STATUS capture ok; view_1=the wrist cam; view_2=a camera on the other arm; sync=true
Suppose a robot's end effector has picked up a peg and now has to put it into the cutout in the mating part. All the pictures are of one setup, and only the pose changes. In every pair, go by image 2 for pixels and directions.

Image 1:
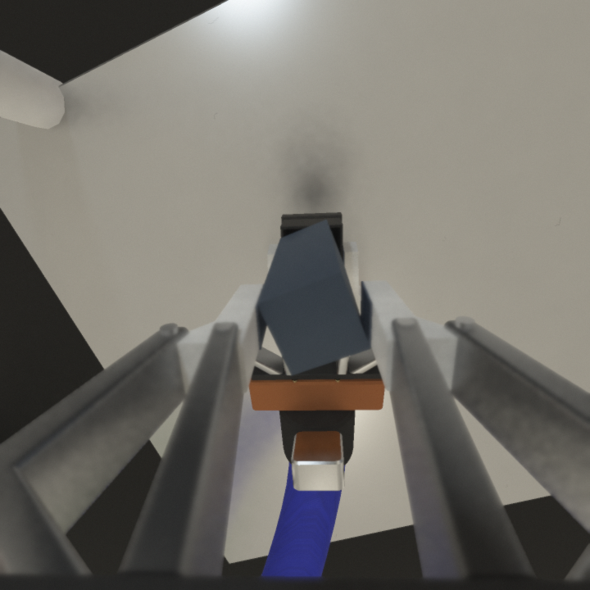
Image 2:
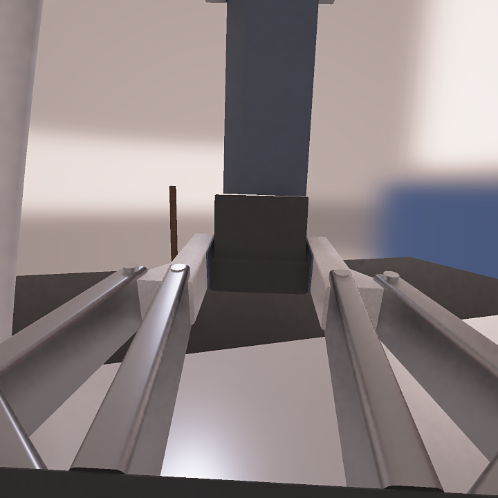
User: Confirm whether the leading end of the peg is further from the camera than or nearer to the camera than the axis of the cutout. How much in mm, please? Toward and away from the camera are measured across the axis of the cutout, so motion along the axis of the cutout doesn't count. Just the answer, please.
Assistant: further, 2.9 mm

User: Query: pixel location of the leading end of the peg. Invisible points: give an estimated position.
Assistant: (261, 194)

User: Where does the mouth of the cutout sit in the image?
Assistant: (261, 195)

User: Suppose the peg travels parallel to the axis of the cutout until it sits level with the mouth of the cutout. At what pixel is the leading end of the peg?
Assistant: (261, 195)

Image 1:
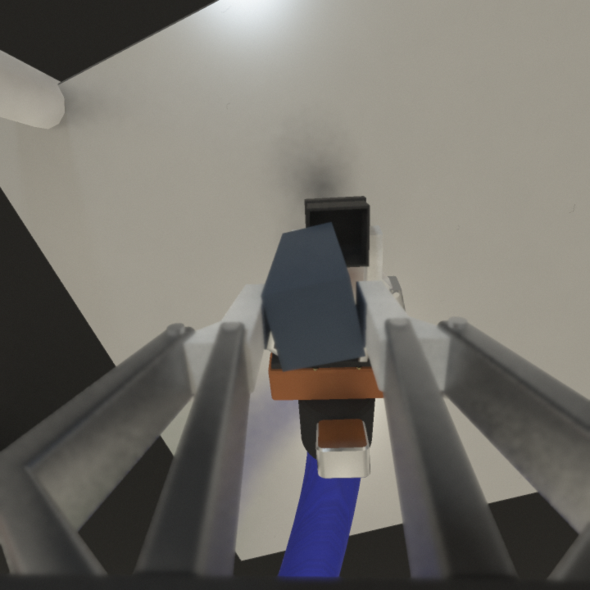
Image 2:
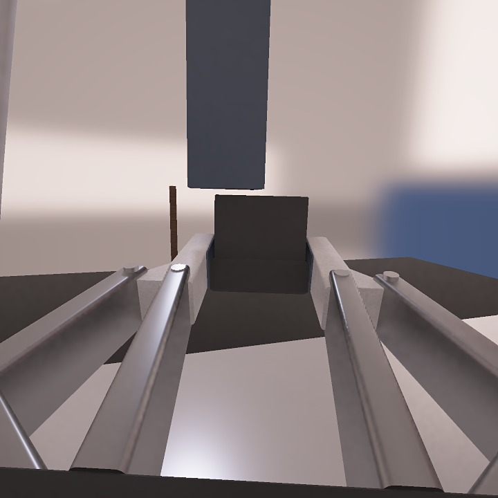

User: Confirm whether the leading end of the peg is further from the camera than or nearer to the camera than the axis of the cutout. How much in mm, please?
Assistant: nearer, 5.7 mm

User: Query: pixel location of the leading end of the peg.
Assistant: (224, 188)

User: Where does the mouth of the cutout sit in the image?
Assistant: (261, 195)

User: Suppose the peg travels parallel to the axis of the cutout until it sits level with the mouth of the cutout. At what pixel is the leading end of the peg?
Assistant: (224, 194)
